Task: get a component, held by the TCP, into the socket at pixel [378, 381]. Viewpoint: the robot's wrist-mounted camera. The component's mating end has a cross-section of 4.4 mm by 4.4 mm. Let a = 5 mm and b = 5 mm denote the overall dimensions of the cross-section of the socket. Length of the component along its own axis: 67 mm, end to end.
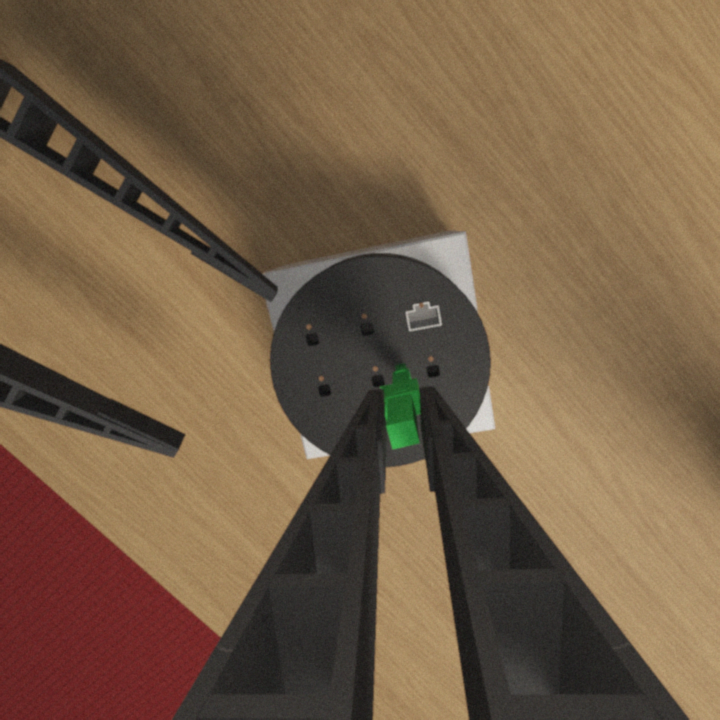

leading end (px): [401, 368]
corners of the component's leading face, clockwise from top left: [394, 365], [405, 362], [407, 372], [397, 375]
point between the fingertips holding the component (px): [402, 409]
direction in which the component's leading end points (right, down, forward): [0.07, -0.22, 0.97]
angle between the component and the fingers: 3°
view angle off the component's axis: 15°
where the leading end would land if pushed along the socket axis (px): [401, 368]
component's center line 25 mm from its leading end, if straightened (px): [402, 389]
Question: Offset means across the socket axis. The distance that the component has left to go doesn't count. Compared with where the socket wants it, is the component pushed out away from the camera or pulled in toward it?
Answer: Pulled in
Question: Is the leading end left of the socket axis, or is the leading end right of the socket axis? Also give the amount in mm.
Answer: 9.5 mm right
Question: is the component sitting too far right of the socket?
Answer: yes
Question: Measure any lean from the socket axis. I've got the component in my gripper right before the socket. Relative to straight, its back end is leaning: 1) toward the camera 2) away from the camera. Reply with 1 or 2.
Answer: 1
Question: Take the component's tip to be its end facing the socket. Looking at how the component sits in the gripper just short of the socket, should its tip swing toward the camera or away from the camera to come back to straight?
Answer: Its tip should swing 2° toward the camera.
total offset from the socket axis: 11.0 mm
